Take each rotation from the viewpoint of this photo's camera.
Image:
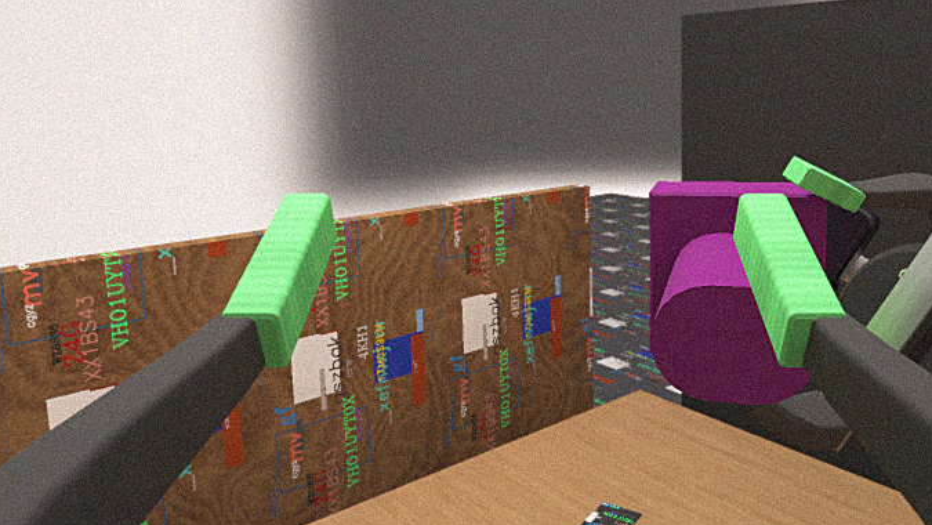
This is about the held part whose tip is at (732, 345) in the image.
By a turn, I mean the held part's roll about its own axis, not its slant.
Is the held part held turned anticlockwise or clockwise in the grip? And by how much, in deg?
30° anticlockwise
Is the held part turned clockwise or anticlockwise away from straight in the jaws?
Anticlockwise
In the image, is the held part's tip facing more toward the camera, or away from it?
Toward
